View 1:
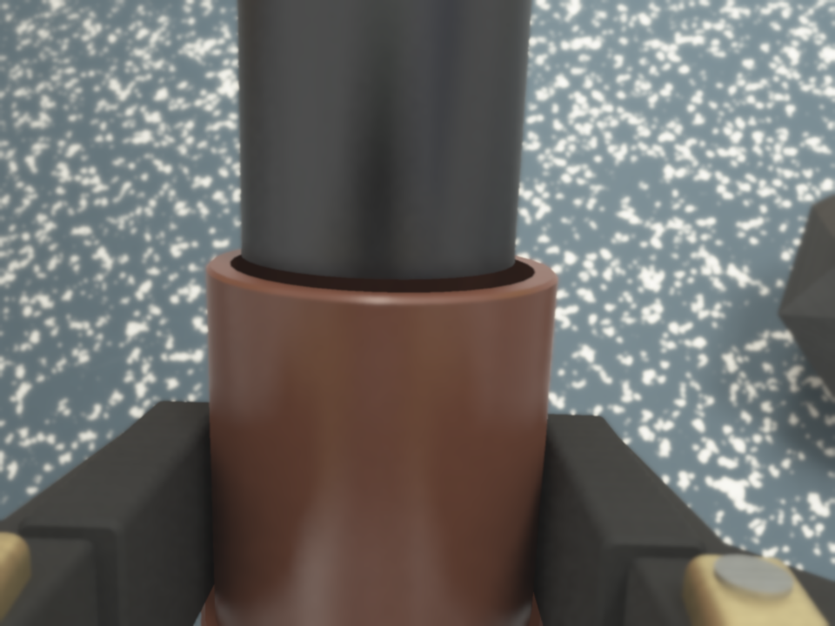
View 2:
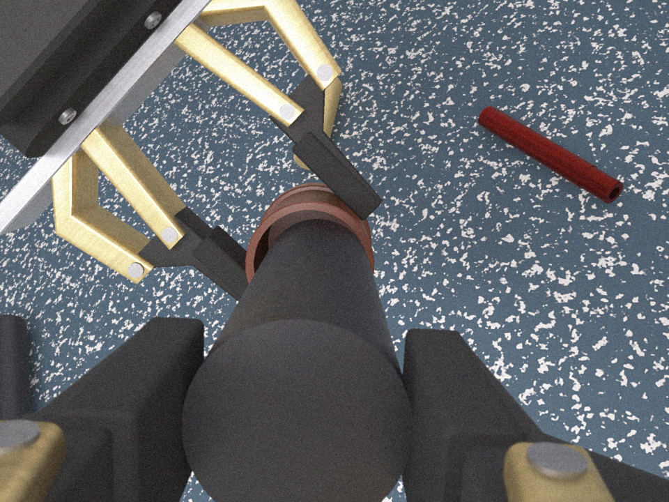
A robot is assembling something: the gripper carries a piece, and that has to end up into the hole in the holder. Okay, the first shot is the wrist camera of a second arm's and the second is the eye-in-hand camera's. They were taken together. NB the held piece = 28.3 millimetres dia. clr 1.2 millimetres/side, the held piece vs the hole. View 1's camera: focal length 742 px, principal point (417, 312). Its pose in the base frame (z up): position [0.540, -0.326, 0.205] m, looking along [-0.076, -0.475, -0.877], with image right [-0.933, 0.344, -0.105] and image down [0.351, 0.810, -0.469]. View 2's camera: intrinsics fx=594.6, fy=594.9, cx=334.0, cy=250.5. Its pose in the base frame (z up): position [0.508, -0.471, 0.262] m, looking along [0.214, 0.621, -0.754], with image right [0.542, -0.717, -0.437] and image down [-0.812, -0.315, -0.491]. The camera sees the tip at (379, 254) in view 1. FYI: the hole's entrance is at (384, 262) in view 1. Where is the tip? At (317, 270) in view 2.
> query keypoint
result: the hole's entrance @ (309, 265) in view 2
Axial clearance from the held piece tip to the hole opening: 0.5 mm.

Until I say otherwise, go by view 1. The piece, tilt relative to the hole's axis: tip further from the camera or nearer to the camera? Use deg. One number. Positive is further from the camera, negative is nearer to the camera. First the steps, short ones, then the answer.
Tip at (379, 254)
20 mm back along its center line: (384, 54)
If it were straight, that would be at (384, 54)
The difference has a component of 0.0 px nearer to the camera
At about 1.14 px/mm, that's 0.0 / 1.14 = 0.0 mm
Its back end leans asin(0.0 / 20) = 0° that way
=> 0

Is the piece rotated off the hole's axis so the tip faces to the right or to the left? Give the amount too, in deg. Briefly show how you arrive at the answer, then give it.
Tip at (379, 254)
20 mm back along its center line: (384, 54)
If it were straight, that would be at (384, 54)
The difference has a component of 0.0 px to the right
At about 10.12 px/mm, that's 0.0 / 10.12 = 0.0 mm
Its back end leans asin(0.0 / 20) = 0° that way
=> 0°

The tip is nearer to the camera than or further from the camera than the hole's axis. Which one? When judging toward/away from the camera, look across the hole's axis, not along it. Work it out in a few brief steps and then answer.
View 1: tip at (379, 254), hole at (384, 262)
View 2: tip at (317, 270), hole at (309, 265)
Let g be the gap along the axis, d the offset away from view 1's camera, and s the offset to the right in view 1
s ≈ -0.5 mm
In view 1 it looks 0.9 mm out along the axis: 0.99 g + 0.16 d = 0.9
In view 2 it looks 2.3 mm across the axis (right is positive): 0.85 d - 0.52 s = 2.3
Solving: g = 0.5 mm, d = 2.4 mm
=> further
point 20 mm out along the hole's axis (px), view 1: (389, 57)
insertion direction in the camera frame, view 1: [-0.04, 0.97, 0.22]
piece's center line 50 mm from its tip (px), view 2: (310, 327)
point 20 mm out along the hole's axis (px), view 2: (306, 283)
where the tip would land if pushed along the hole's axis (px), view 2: (317, 270)
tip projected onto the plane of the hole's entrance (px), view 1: (379, 259)
